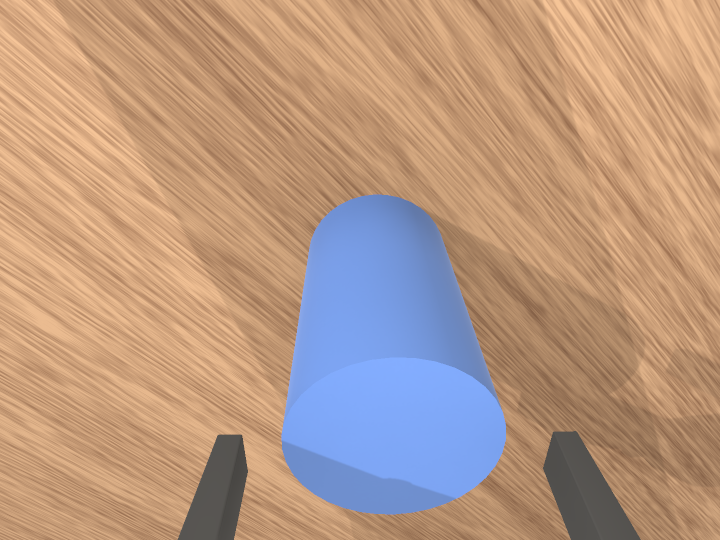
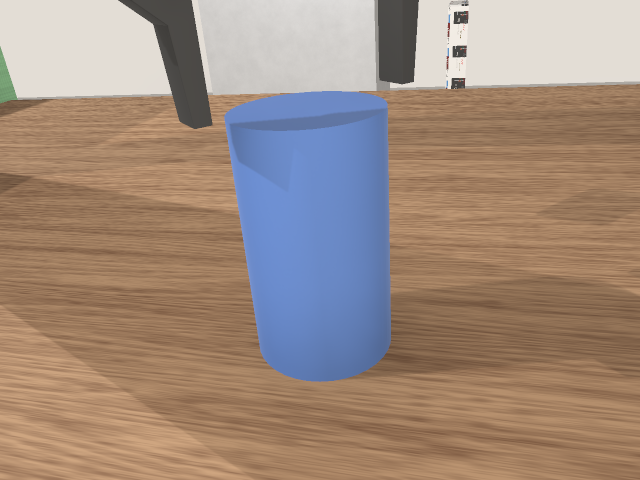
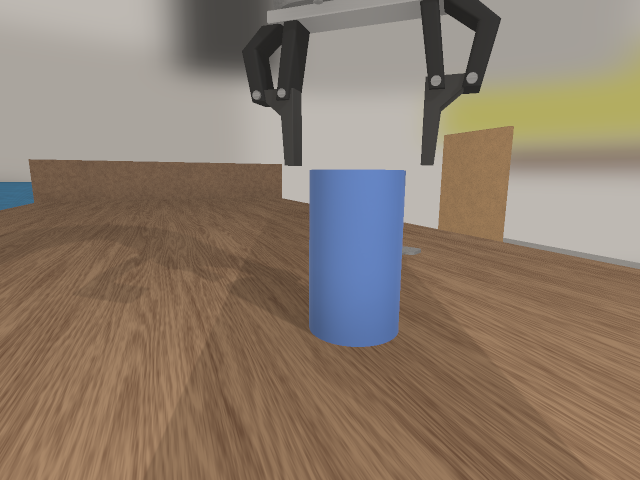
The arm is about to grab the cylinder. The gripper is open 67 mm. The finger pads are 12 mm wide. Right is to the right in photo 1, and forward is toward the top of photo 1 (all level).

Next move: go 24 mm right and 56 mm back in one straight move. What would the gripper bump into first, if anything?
Nothing
